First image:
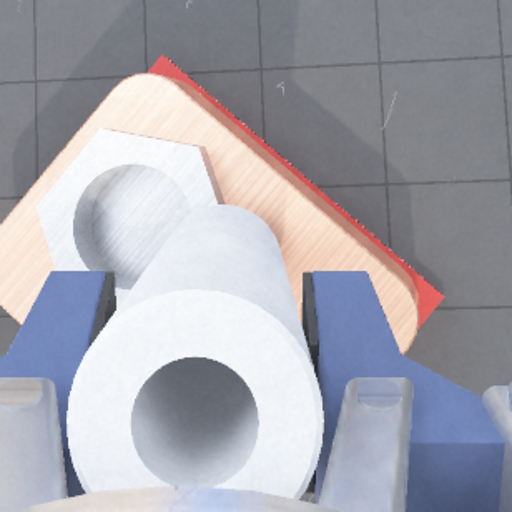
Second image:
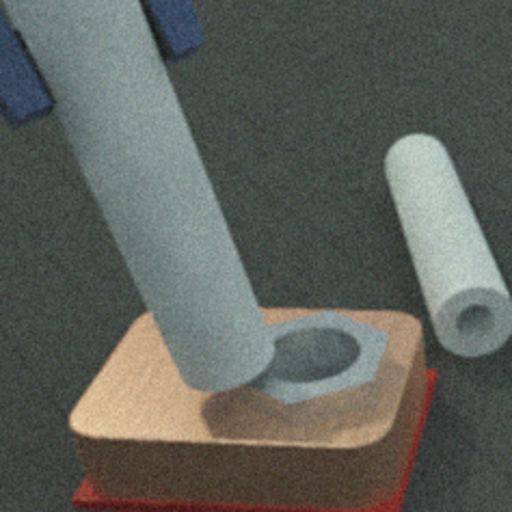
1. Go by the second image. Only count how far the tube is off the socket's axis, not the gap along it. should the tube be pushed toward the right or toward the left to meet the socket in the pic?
toward the right
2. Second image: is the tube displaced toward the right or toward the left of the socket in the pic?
toward the left
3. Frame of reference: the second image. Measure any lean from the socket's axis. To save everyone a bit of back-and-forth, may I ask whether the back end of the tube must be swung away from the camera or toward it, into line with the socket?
Away
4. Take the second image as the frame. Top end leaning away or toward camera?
toward
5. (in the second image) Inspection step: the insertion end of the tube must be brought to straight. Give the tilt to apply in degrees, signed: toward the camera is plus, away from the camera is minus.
2°
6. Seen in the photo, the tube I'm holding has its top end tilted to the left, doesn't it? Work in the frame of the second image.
Yes
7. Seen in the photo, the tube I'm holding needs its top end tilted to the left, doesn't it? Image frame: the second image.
No
